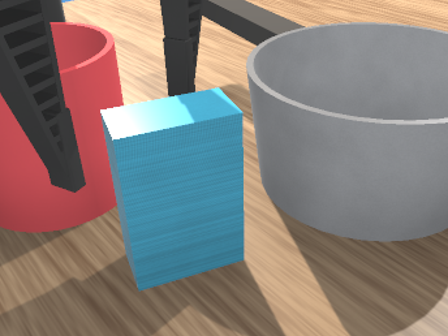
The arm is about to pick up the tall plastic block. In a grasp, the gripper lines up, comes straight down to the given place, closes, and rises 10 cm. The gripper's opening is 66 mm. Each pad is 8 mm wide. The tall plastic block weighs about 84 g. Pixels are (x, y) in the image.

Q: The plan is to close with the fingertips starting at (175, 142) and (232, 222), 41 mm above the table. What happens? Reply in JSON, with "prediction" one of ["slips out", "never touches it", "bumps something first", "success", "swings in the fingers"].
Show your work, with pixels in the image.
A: Way in: clear.
The fingers overlap it by 34 mm from their tips.
Width at the pads: 24 mm
Once gripped, the pads press on it head-on.
Weight: about 84 g
Center of mass: (178, 191), 11 mm horizontally from the middle of where it's gripped
The pads can hold that.
Answer: {"prediction": "success"}
